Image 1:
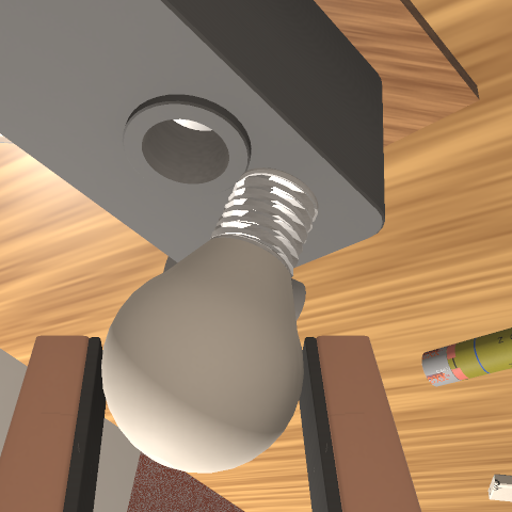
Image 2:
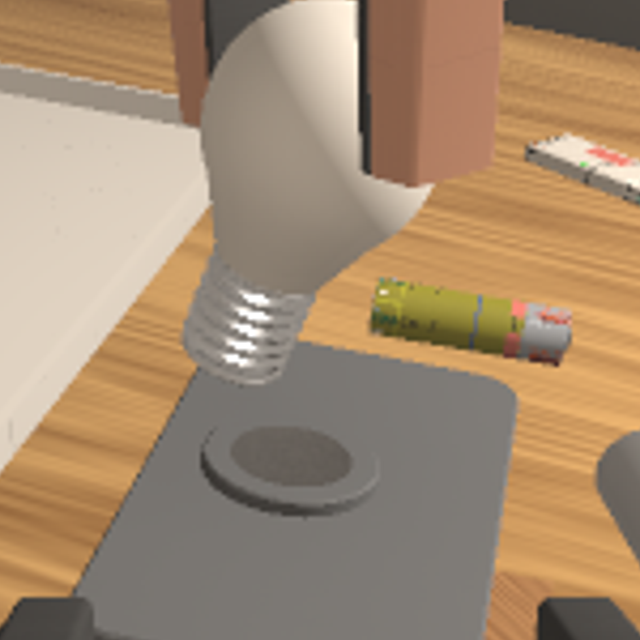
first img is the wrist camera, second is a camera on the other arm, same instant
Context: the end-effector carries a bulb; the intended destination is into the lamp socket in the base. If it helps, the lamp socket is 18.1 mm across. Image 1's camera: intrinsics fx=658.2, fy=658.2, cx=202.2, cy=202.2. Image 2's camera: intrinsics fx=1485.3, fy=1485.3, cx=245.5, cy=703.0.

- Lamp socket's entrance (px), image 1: (185, 153)
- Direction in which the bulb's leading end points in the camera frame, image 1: [0.40, -0.77, 0.50]
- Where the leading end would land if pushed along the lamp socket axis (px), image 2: (226, 395)
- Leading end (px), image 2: (230, 354)
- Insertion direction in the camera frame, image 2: [-0.10, 0.78, 0.62]
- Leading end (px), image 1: (278, 194)
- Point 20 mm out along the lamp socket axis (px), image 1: (165, 228)

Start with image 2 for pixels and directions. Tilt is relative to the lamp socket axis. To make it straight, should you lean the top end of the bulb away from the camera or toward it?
away

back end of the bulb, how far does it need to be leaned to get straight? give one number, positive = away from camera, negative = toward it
+7°
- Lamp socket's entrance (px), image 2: (291, 455)

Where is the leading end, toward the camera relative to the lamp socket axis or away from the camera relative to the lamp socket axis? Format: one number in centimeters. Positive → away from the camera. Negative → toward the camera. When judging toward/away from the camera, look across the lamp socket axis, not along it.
1.65

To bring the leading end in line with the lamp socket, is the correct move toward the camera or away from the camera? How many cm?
Toward, 1.65 cm
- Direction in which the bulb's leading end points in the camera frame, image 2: [-0.34, 0.65, 0.68]
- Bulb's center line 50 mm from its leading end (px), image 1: (169, 438)

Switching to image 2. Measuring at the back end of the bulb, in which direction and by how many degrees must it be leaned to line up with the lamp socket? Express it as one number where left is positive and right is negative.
+15°

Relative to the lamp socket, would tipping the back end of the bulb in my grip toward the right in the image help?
No
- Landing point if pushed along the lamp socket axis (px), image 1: (281, 168)

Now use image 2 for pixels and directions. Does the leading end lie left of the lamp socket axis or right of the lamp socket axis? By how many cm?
Left, 1.09 cm

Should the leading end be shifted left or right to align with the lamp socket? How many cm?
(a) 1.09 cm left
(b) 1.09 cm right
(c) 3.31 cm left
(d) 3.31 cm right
b
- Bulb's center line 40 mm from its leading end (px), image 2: (330, 113)
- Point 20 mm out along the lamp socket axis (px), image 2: (309, 328)
